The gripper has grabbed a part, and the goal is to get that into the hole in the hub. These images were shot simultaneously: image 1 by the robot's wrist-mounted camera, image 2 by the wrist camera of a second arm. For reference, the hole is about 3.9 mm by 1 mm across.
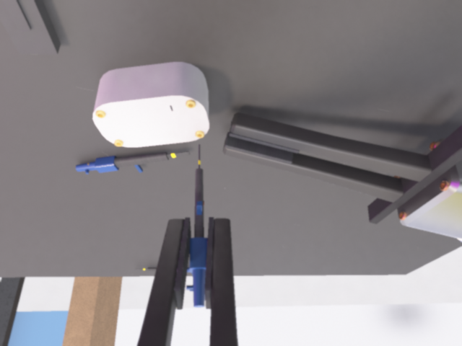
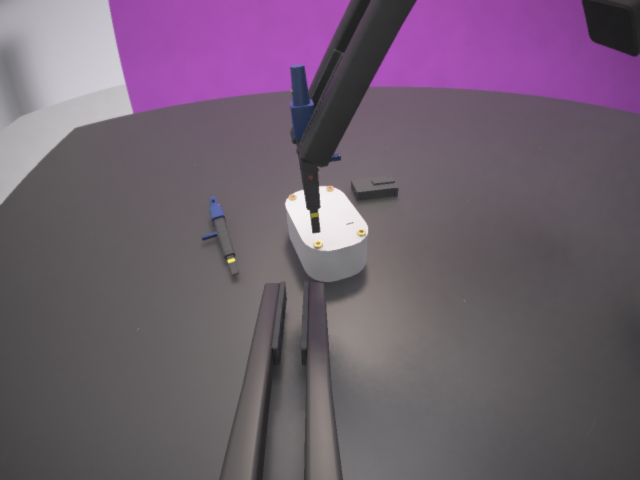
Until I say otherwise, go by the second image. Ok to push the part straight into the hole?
Not yet. Tilt the part's rear end 3° right, pivoting on its tip. Roll it 11° counterclockwise, as seen from its rear end. Shift the part 15.2 mm right and 15.1 mm away from the camera. Then push it straight in.

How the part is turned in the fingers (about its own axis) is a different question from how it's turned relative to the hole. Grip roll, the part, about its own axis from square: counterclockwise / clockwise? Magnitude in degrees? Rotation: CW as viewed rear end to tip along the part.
Can't tell exactly from this view: somewhere between 30° clockwise and 1° counterclockwise. A closer look or another angle would help.
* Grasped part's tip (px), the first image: [199, 146]
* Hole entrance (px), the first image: [171, 108]
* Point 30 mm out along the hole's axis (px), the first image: [168, 166]
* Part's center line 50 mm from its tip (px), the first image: [199, 250]
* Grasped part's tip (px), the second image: [316, 232]
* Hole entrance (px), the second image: [349, 223]
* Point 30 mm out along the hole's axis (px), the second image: [351, 168]
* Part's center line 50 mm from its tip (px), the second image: [303, 124]
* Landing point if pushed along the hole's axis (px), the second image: [317, 245]
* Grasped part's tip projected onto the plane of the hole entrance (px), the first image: [199, 133]

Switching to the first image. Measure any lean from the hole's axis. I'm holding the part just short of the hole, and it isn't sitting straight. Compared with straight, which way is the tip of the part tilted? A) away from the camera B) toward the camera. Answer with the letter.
B

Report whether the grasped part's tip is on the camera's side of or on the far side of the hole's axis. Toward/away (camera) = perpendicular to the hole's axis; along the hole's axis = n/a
Far side

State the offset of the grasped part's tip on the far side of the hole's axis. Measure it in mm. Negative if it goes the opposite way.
17.2
